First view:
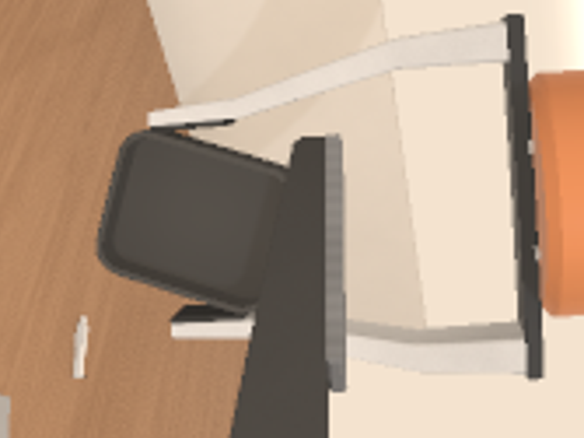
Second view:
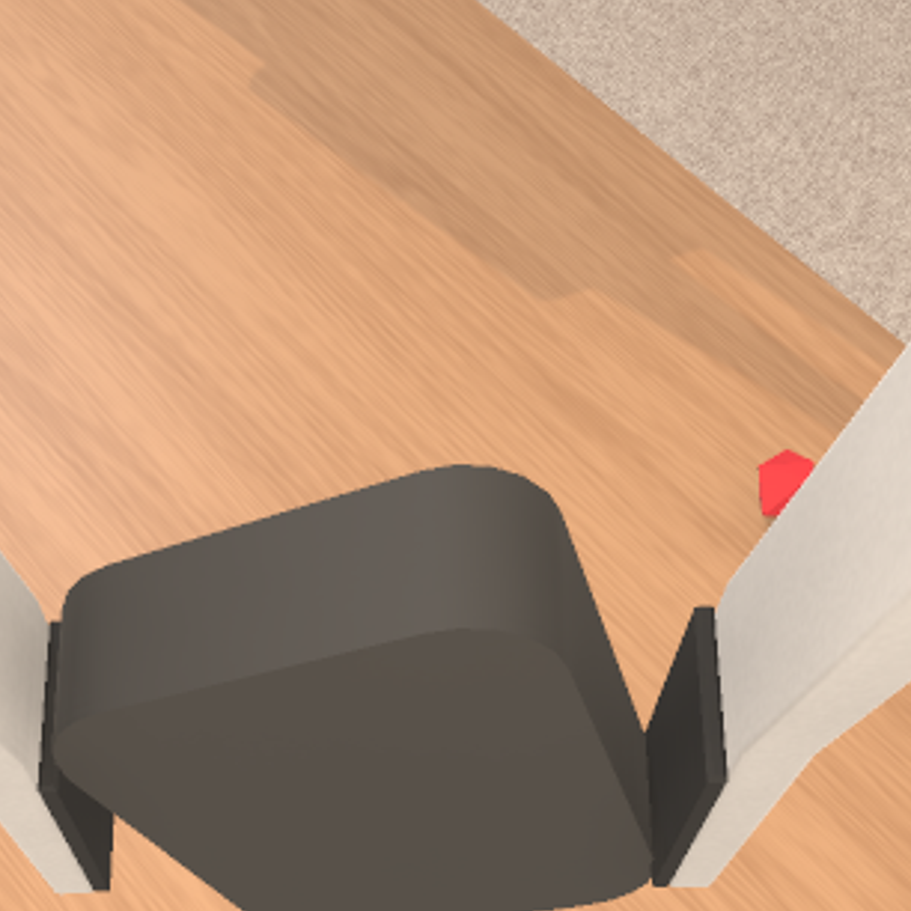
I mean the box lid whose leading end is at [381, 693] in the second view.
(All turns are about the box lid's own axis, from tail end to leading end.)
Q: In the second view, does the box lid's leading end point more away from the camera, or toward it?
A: Away
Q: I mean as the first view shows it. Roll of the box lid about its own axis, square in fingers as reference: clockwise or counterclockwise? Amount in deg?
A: Clockwise, 21.2°
